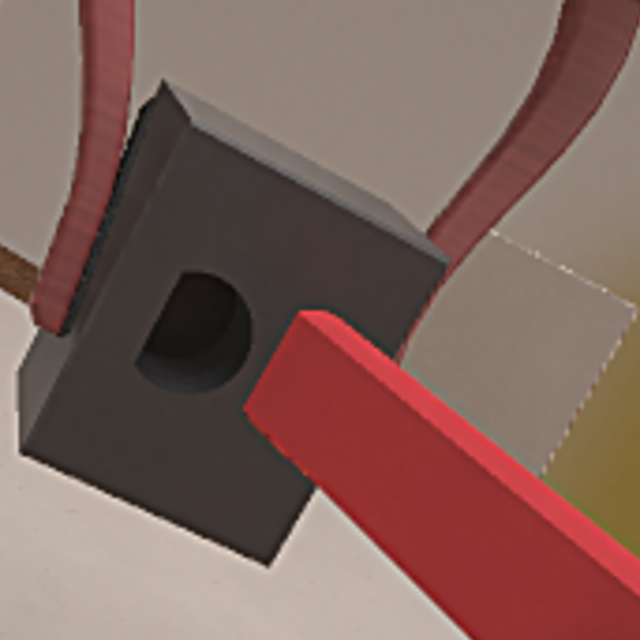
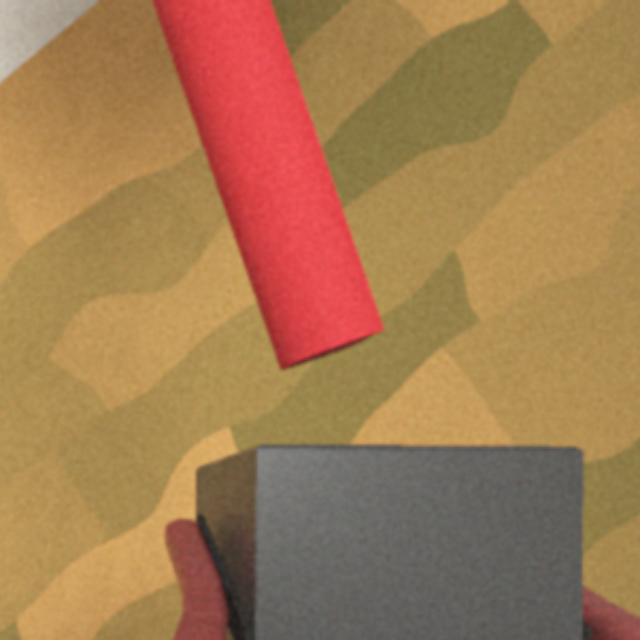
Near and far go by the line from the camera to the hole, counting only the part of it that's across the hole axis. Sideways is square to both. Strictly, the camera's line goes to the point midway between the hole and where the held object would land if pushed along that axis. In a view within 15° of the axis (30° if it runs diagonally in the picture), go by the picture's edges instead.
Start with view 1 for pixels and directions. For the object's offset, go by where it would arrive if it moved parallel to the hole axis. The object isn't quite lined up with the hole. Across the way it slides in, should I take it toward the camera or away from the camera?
toward
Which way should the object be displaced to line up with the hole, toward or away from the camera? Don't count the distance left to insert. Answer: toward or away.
toward
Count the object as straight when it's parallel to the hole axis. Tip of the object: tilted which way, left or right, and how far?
12° to the left
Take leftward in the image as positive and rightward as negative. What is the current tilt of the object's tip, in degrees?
12°
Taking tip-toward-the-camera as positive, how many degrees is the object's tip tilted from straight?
16 degrees
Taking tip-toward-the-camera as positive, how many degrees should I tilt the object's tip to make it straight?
-16 degrees
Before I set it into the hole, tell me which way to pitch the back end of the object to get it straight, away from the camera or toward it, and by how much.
Toward the camera by 16°
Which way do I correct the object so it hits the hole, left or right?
left
